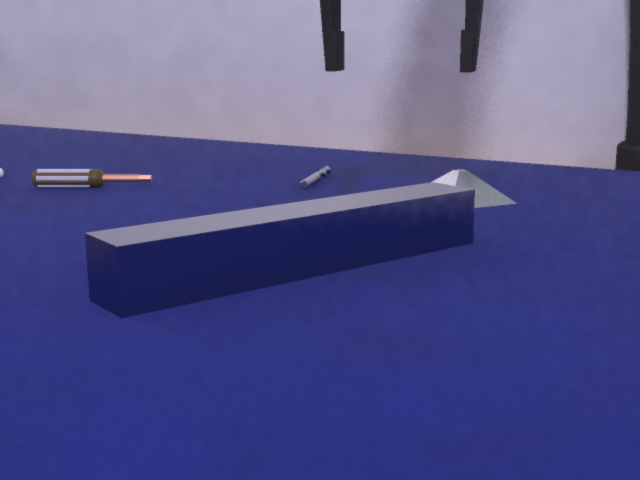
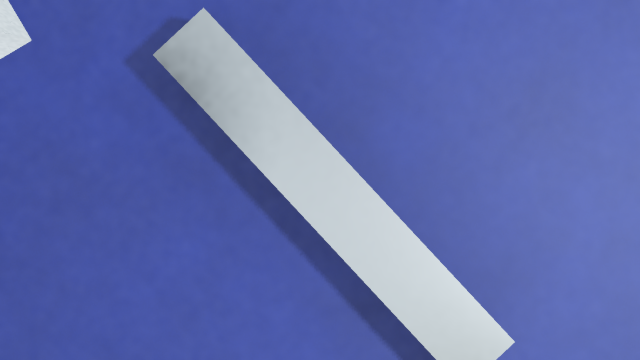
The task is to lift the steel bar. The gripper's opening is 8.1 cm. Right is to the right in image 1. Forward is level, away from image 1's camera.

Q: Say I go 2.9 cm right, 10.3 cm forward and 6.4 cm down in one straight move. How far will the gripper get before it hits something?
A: All the way
